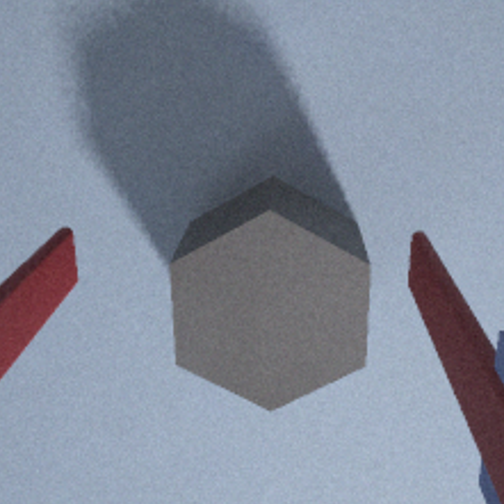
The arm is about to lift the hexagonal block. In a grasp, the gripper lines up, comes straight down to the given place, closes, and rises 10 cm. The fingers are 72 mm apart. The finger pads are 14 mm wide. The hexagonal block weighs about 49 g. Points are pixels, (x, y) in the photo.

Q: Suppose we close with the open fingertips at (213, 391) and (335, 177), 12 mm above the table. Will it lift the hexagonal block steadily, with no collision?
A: Yes
